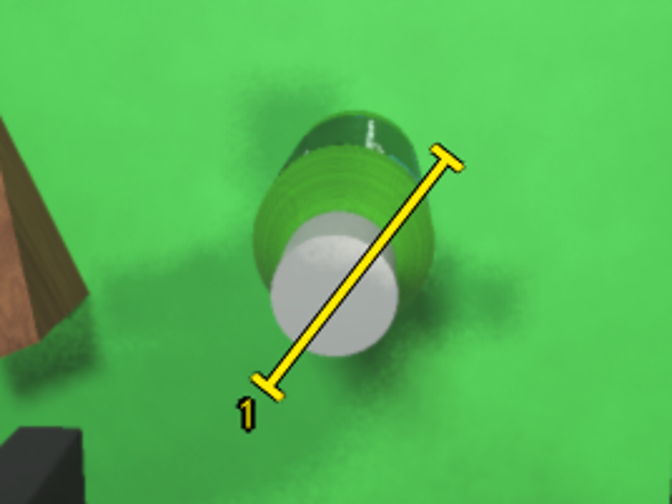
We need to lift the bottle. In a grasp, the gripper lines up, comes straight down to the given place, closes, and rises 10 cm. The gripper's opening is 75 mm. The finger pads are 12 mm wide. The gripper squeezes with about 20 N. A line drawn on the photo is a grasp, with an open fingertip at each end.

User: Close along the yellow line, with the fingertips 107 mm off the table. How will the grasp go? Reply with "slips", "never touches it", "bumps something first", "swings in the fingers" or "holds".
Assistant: holds
